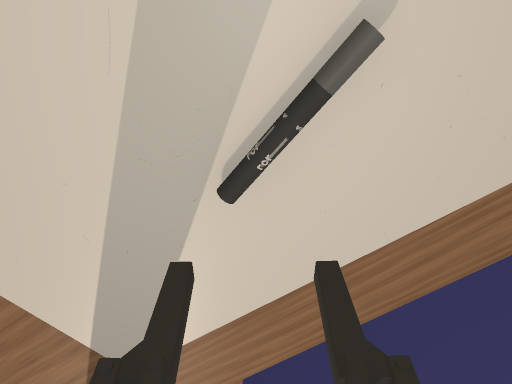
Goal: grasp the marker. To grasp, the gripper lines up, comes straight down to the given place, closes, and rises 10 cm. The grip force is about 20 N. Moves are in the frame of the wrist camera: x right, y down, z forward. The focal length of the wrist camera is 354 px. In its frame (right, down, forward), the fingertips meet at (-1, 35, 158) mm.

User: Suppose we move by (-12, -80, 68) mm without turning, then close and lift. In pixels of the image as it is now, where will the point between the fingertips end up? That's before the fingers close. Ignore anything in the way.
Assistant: (235, 120)

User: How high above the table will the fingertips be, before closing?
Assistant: 5 mm

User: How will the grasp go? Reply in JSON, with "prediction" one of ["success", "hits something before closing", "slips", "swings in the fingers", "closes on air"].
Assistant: {"prediction": "hits something before closing"}

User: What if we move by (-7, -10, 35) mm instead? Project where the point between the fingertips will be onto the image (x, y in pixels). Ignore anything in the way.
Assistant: (242, 238)

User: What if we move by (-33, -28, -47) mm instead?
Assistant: (147, 214)
